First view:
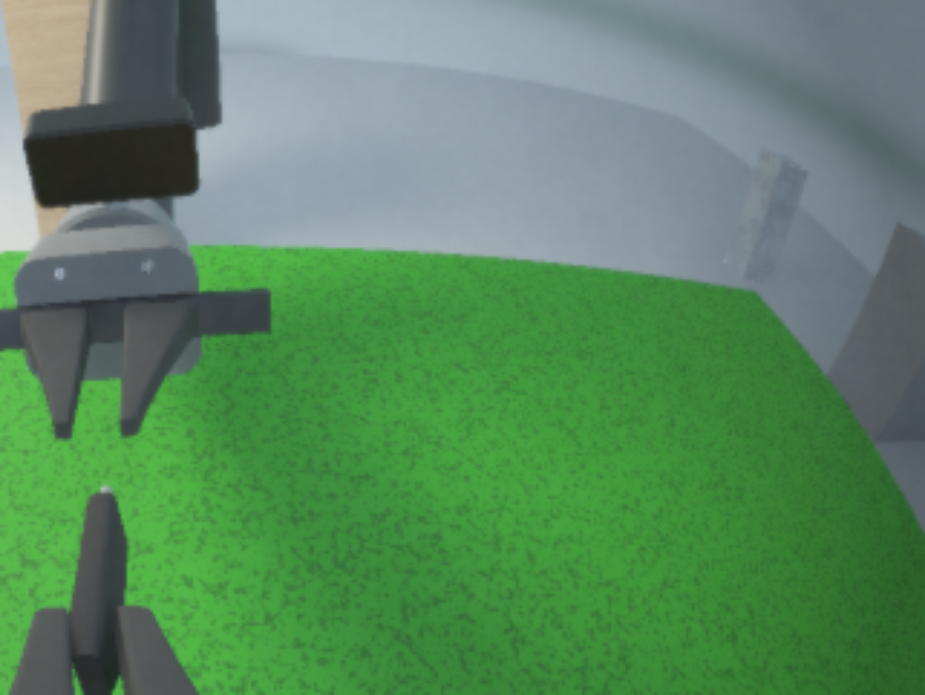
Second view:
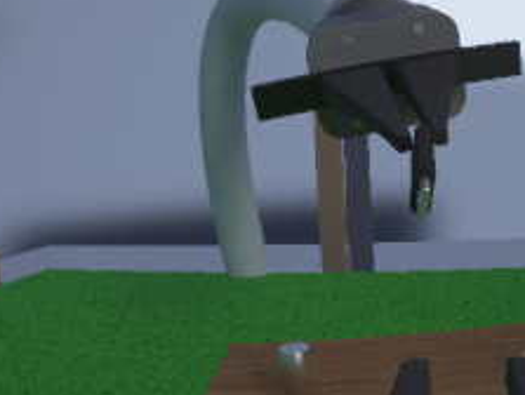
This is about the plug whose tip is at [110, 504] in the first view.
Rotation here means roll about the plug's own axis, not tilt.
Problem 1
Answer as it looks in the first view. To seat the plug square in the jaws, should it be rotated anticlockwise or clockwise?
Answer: clockwise
